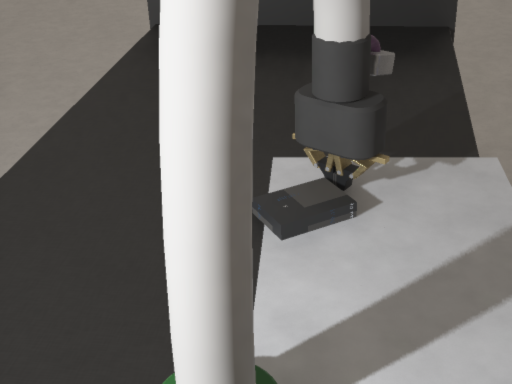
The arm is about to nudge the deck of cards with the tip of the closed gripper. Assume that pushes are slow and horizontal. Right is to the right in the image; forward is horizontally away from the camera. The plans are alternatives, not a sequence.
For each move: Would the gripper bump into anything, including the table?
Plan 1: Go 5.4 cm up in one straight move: No
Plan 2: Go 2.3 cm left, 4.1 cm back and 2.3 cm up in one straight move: Yes
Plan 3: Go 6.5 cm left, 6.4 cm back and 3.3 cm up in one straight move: Yes
